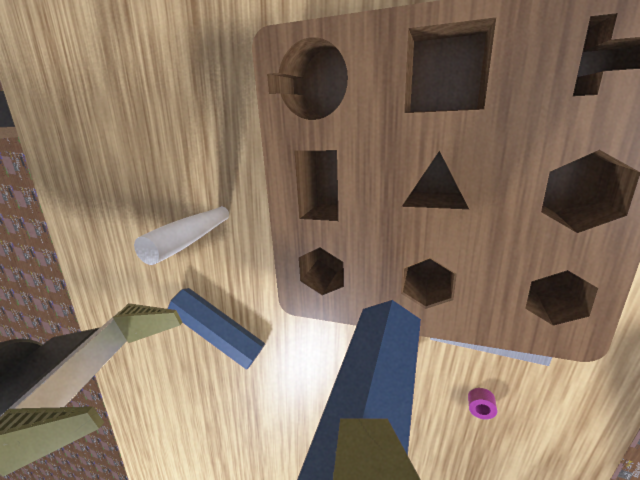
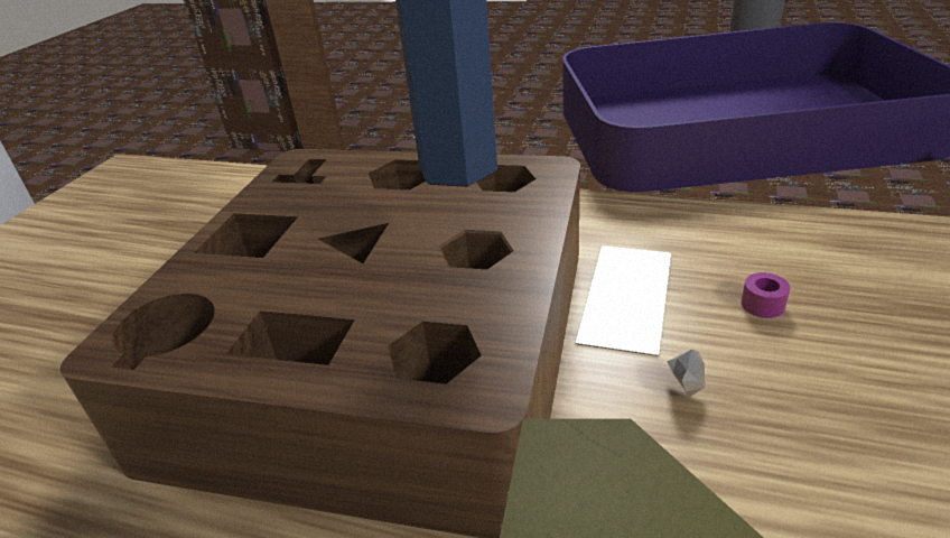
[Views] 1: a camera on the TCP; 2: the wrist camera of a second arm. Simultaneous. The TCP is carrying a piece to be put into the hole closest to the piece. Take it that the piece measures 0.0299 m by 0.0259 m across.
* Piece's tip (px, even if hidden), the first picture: (390, 326)
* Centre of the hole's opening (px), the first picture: (427, 284)
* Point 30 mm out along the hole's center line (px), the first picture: (425, 313)
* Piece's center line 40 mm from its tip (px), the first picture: (375, 391)
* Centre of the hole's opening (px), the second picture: (475, 248)
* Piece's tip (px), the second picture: (458, 170)
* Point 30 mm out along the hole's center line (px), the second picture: (469, 185)
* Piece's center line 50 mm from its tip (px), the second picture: (443, 29)
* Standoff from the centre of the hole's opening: 44.2 mm
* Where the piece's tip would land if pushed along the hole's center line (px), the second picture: (468, 269)
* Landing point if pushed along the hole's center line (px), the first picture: (400, 281)

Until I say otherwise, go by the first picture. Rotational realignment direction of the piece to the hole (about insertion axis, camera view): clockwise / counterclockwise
counterclockwise

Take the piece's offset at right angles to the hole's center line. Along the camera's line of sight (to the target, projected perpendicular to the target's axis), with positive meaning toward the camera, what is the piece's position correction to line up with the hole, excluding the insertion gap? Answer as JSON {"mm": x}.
{"mm": 1.6}

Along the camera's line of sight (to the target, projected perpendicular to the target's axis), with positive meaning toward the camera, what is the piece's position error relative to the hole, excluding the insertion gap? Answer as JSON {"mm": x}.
{"mm": -1.6}

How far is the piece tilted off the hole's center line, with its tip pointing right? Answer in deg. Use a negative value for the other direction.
0

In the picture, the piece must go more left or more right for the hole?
More right

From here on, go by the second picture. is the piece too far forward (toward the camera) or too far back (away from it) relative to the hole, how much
too far forward, 14.5 mm

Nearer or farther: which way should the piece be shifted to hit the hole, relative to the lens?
Farther
